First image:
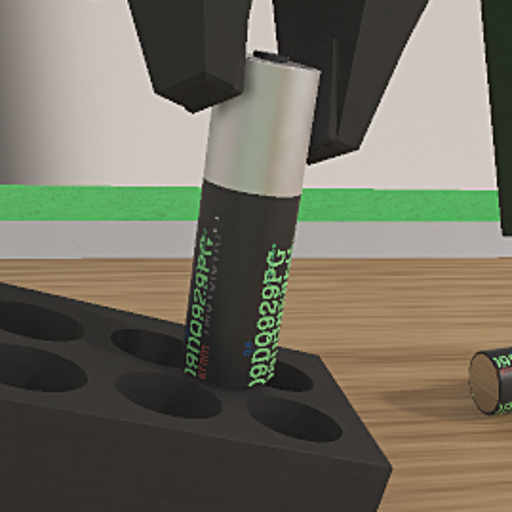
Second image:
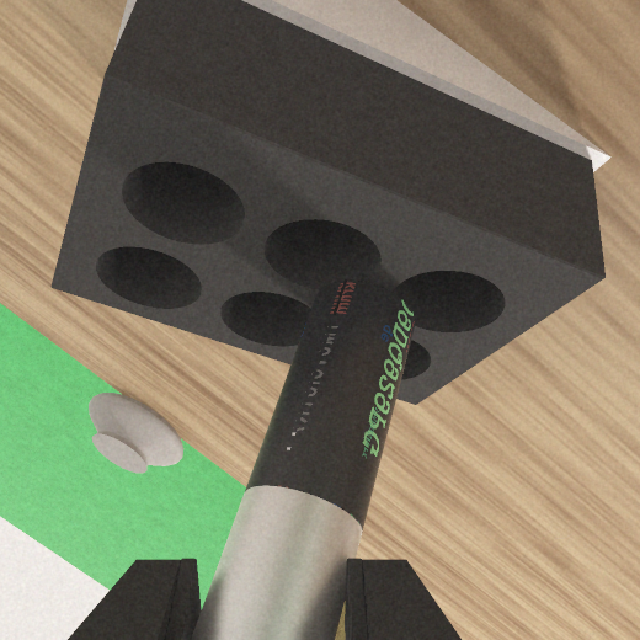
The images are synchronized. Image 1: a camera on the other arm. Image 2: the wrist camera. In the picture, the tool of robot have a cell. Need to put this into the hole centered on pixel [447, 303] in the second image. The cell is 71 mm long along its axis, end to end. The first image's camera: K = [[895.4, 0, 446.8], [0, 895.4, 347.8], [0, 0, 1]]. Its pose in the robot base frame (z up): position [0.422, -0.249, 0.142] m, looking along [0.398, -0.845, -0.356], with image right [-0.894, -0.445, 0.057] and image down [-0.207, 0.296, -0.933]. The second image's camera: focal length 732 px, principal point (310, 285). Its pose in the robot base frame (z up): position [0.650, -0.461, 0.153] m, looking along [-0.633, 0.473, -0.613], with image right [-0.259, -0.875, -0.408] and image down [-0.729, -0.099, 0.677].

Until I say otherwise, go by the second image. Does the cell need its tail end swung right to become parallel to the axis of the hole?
Yes
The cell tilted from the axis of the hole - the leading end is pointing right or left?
Right
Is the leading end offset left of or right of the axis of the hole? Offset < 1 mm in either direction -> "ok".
Left
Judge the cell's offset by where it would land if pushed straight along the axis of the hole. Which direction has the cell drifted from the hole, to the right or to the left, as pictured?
It has drifted to the left.
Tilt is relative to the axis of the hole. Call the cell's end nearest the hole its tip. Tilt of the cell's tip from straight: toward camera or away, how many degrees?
Away, 3°
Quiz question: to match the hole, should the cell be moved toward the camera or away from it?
Toward it
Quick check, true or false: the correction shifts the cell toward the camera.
True
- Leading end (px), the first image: (227, 369)
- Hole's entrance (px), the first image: (271, 372)
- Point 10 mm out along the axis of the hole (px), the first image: (283, 335)
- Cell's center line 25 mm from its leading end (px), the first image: (241, 266)
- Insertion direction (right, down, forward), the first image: [-0.35, 0.91, 0.23]
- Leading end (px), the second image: (364, 312)
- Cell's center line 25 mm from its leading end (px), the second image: (331, 418)
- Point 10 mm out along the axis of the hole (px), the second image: (446, 346)
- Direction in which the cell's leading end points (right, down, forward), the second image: [0.29, -0.76, 0.58]
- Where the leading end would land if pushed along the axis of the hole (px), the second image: (365, 305)
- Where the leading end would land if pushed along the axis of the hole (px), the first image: (225, 376)
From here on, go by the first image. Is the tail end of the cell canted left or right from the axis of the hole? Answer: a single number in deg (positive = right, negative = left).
-9
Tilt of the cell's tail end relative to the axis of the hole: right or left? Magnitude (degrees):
9 deg left
